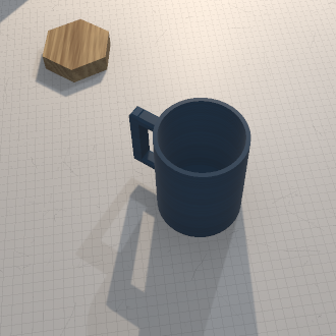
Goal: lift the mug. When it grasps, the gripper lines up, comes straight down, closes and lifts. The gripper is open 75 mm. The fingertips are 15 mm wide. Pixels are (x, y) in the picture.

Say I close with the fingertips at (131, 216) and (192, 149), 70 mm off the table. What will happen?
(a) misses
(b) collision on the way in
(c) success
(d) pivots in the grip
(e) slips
c
